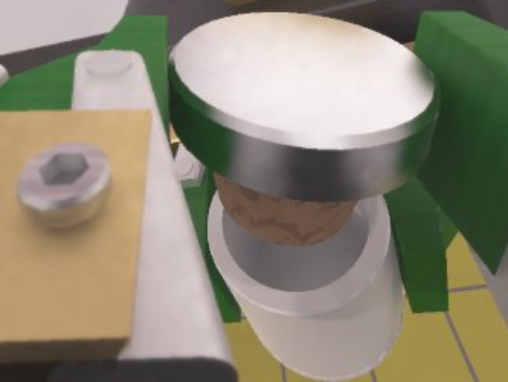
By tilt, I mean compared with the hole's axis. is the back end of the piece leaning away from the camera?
yes
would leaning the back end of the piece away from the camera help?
no
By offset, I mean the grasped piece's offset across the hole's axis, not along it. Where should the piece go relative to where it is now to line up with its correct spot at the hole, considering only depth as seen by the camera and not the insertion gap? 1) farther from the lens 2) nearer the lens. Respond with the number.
1
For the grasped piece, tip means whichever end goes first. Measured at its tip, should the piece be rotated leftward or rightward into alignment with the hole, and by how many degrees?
Rightward, 20°
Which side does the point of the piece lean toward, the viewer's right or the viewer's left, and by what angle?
The viewer's left, 20°
